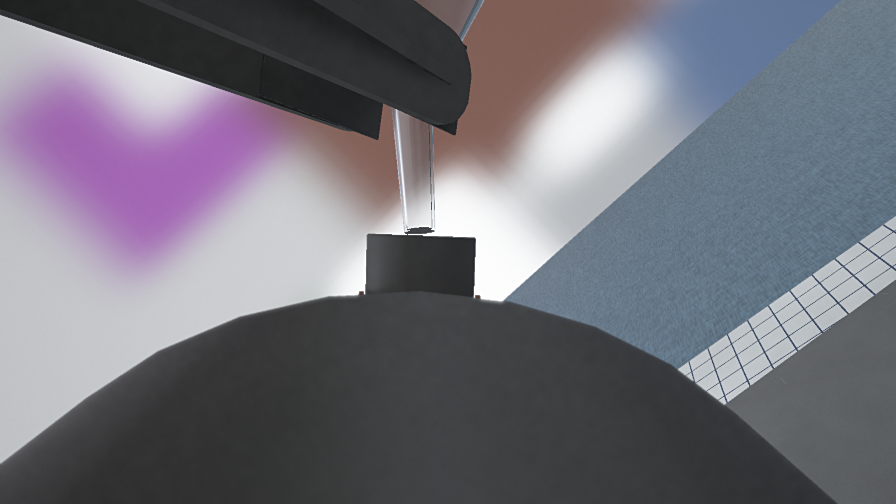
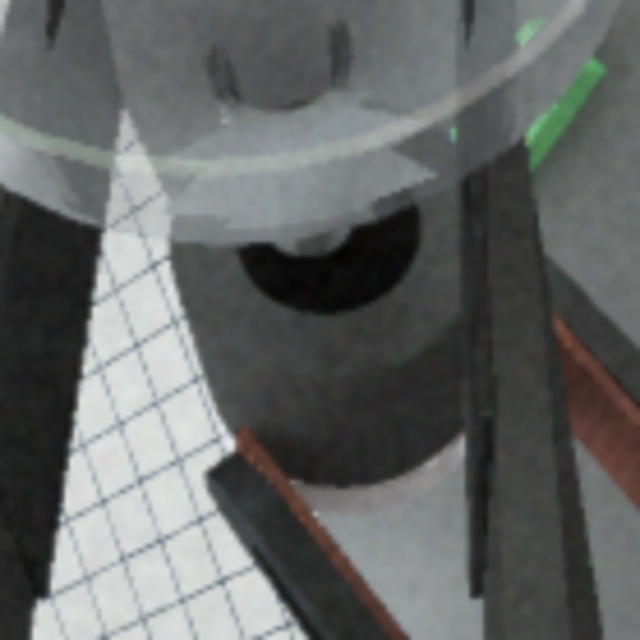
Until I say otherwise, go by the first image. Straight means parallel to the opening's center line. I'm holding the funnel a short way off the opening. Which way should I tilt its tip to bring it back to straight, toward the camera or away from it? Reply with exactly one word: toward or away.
toward

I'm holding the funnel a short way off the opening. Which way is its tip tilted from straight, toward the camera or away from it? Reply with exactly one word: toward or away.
away

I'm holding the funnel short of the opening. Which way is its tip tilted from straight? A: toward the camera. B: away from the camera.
B

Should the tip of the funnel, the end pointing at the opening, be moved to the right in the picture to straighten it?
No

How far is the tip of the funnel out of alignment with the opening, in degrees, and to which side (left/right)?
5.4 degrees, right

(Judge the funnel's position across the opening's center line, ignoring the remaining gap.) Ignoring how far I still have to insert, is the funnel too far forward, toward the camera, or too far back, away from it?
It's too far back.
